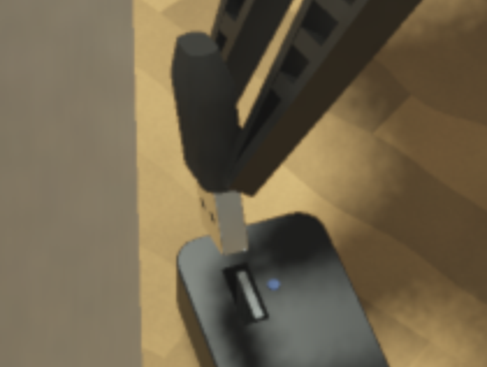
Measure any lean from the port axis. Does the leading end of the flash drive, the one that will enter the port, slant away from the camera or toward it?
toward
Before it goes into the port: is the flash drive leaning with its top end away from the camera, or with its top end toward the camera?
away
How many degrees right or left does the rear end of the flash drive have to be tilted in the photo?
9° right.
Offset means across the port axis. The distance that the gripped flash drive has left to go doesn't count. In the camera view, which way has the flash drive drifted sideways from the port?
To the left
